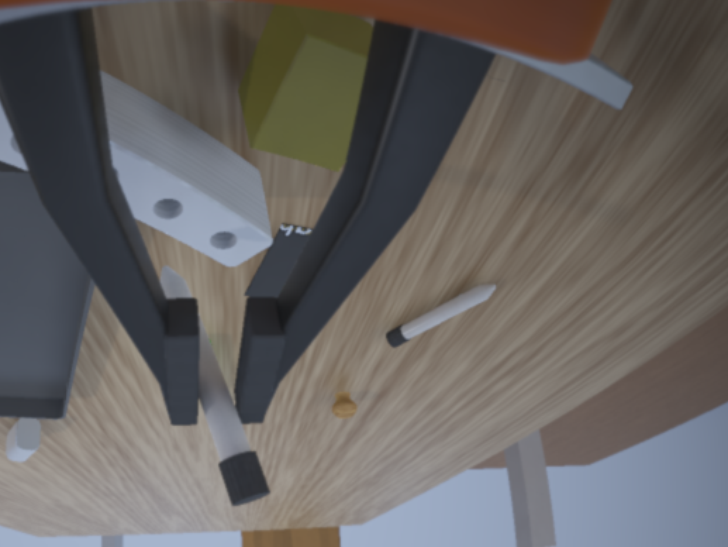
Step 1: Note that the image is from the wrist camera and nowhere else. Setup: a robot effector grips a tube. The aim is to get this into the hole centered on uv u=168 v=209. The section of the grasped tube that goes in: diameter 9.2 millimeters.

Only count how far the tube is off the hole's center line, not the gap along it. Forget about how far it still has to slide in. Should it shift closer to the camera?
Yes
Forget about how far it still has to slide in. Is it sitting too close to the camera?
No
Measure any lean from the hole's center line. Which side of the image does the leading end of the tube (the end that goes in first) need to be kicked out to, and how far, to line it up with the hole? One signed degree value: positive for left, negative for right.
-16°
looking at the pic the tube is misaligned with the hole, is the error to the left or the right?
to the left
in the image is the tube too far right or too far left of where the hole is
too far left
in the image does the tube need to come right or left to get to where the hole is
right
